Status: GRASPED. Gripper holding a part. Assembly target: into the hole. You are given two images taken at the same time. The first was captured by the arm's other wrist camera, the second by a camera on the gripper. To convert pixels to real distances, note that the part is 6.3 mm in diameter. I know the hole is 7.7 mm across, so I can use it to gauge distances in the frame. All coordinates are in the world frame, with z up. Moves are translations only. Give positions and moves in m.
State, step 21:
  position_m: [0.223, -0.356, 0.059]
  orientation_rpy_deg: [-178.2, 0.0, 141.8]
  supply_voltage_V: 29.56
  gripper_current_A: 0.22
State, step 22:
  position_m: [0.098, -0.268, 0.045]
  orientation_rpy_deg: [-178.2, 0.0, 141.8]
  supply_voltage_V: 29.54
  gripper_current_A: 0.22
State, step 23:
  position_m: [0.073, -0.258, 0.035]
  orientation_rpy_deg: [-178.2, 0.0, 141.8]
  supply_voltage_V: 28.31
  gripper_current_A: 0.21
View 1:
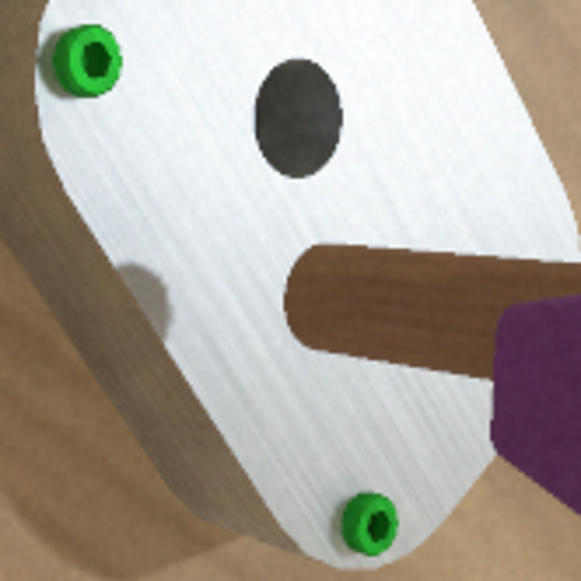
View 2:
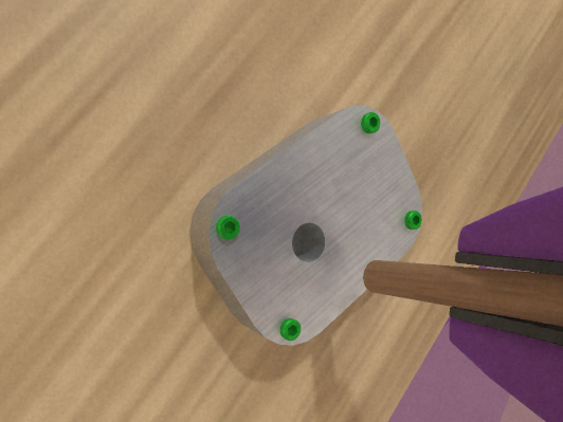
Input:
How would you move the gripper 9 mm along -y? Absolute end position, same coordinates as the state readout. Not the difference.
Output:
[0.073, -0.267, 0.035]
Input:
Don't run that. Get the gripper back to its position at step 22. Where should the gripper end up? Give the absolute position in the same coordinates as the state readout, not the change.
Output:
[0.098, -0.268, 0.045]
